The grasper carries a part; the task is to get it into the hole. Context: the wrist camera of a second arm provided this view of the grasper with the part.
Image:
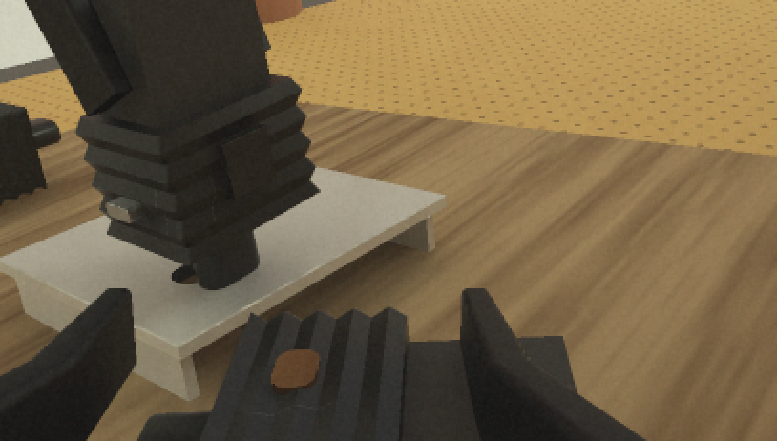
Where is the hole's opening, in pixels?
(208, 266)

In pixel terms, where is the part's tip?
(229, 273)

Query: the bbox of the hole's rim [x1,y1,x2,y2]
[173, 251, 241, 283]

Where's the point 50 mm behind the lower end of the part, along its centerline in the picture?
(179, 66)

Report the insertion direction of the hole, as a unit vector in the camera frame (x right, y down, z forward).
[0.10, 0.91, 0.40]

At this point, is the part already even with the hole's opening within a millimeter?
Yes

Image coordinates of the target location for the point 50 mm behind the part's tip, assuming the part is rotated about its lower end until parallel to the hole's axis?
(191, 61)

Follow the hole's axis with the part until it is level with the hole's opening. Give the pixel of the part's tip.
(230, 276)

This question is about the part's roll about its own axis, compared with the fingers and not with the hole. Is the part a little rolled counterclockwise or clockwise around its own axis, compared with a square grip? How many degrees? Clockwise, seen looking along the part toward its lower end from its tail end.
0.0 degrees

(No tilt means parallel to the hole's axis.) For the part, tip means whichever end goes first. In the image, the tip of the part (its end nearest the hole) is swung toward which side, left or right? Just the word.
right

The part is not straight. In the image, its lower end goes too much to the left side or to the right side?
right

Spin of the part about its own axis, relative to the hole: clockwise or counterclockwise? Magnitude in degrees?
Clockwise, 0.6 degrees

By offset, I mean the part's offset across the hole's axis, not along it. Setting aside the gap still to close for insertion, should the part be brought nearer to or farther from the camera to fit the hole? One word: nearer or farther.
farther

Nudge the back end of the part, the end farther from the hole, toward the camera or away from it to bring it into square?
Away from it

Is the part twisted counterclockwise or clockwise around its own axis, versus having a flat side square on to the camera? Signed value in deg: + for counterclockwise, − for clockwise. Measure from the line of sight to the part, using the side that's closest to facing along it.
33.5

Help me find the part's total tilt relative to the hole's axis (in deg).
4.1 degrees
